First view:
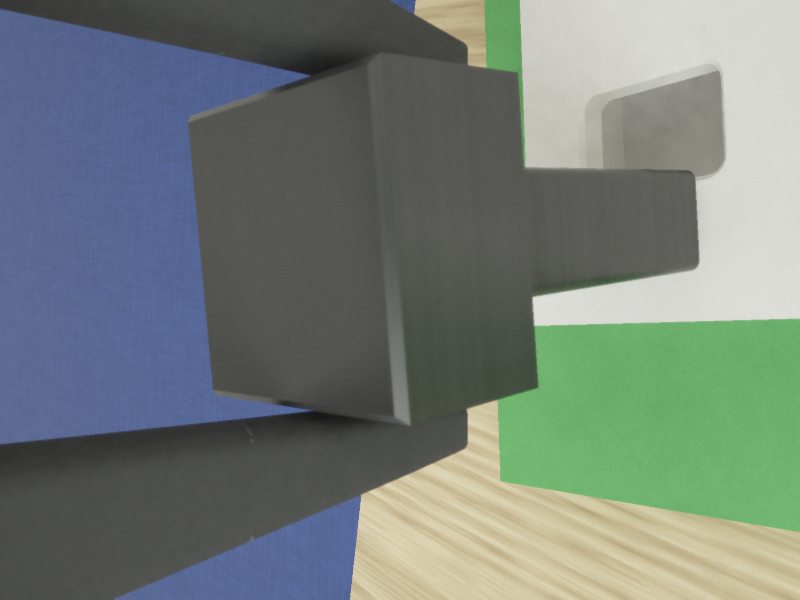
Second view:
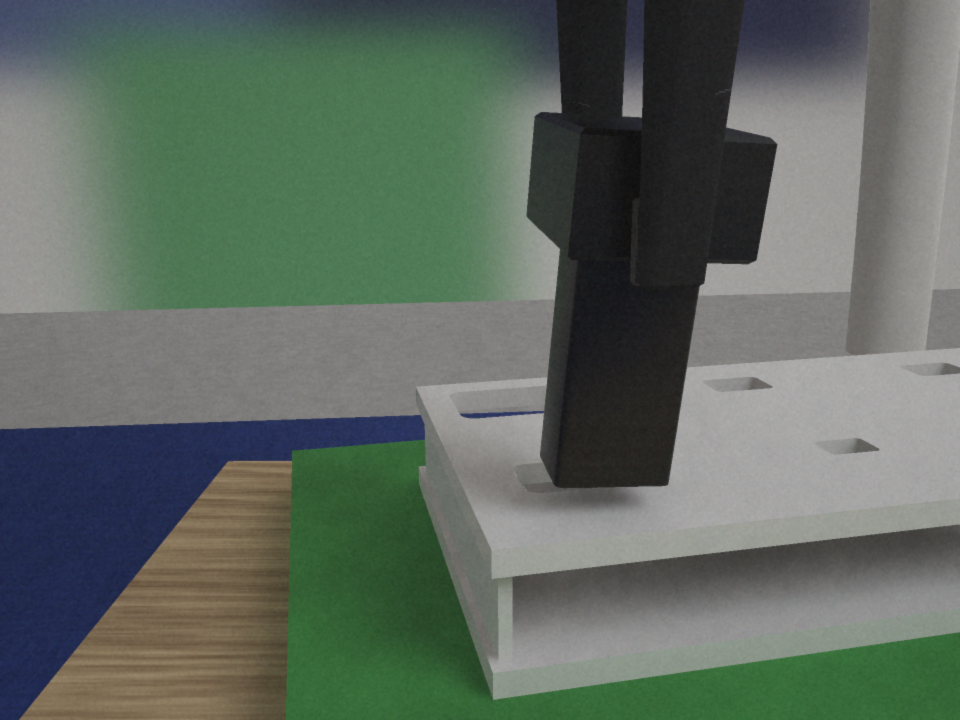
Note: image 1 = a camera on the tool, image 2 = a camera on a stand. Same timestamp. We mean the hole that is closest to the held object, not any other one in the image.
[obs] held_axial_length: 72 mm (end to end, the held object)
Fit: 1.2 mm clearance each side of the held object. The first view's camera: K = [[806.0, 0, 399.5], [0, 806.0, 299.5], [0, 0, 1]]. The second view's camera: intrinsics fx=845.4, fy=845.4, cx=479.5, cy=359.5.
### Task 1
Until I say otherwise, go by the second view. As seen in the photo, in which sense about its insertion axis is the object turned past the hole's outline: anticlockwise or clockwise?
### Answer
clockwise
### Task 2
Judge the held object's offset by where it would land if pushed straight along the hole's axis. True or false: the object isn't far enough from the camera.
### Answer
True
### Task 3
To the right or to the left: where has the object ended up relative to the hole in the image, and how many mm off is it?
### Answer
To the right, 6 mm
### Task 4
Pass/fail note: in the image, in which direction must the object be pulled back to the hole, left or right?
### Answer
Left
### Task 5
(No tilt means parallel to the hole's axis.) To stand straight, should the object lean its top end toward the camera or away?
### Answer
away
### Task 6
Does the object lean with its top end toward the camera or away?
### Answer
toward
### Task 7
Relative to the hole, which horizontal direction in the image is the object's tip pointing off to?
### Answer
Left
